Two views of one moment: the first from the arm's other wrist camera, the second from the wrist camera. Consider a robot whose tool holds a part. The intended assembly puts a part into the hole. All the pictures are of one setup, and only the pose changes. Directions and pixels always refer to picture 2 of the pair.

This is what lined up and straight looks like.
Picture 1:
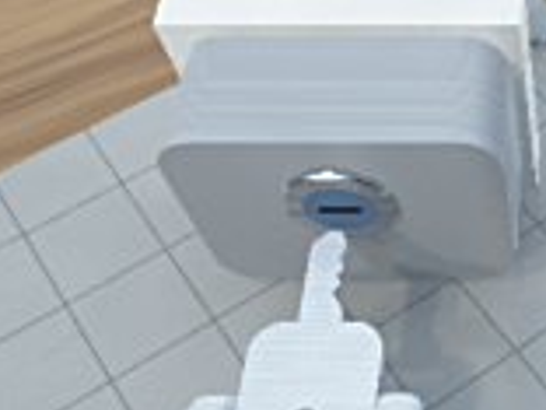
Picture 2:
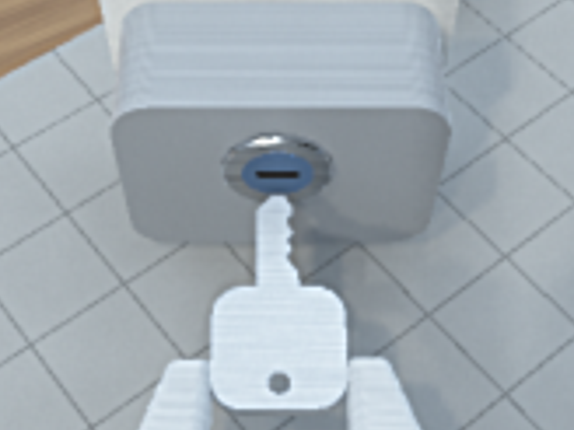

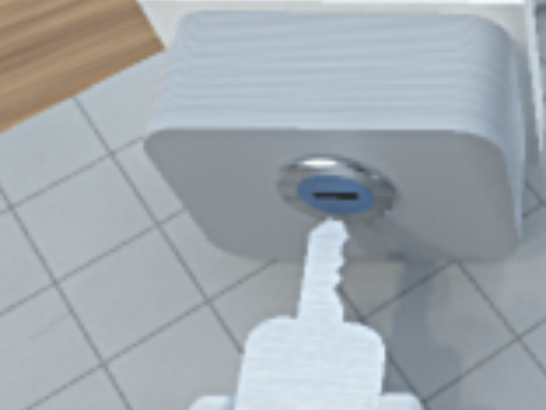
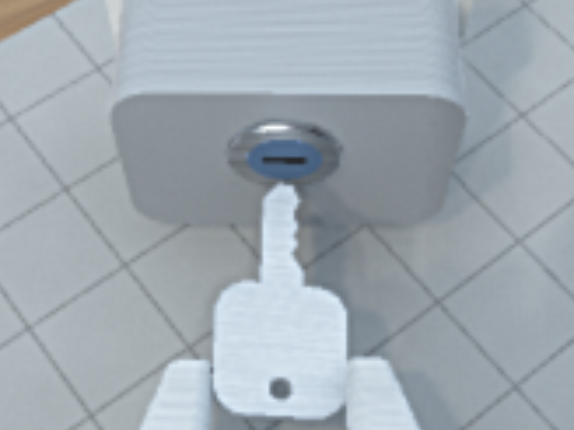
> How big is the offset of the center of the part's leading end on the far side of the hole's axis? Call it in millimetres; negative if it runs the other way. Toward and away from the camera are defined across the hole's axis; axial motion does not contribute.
2.0
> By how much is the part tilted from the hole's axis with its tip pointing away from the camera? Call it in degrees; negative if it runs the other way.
-5

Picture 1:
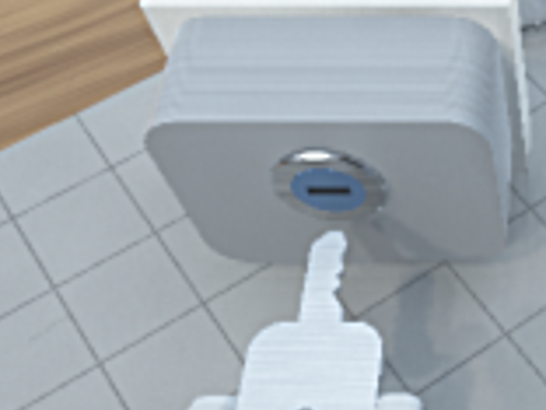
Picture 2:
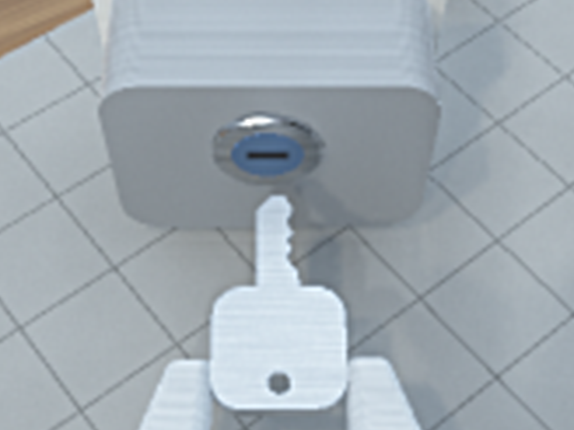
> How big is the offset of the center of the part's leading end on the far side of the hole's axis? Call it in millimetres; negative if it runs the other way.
2.5
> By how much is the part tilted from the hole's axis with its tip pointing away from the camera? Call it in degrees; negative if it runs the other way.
0

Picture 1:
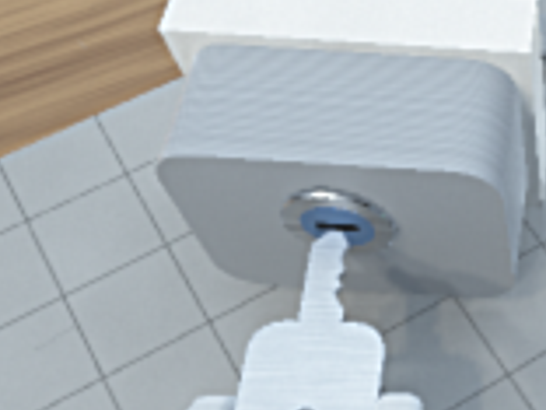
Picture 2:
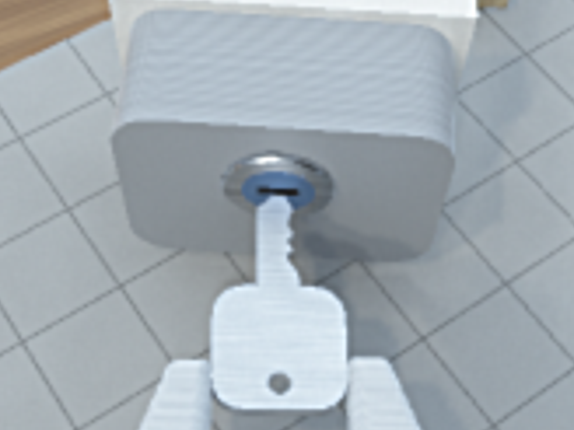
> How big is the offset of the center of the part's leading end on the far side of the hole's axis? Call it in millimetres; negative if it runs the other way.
0.0
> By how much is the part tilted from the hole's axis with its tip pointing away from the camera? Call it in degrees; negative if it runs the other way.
2

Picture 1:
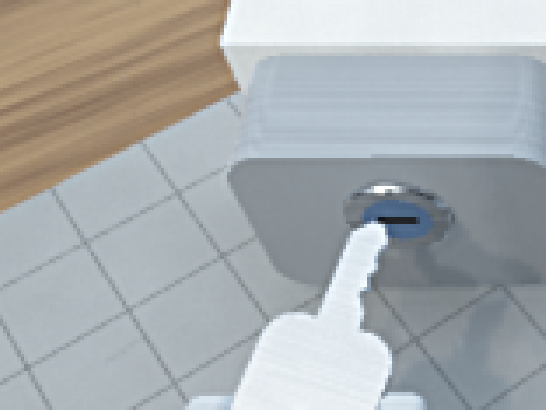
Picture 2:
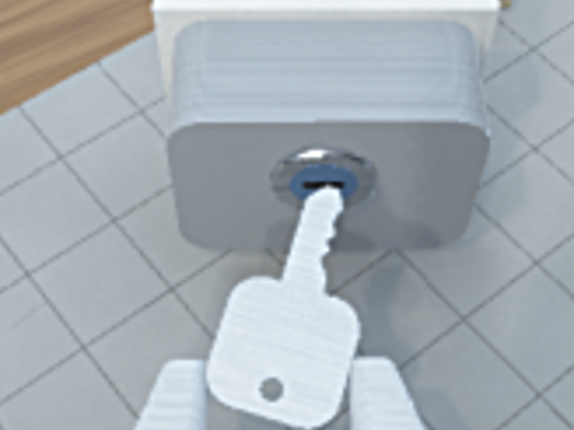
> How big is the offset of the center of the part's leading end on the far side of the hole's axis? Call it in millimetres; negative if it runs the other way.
-15.1
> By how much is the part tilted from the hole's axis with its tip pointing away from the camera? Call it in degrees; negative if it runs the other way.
-12
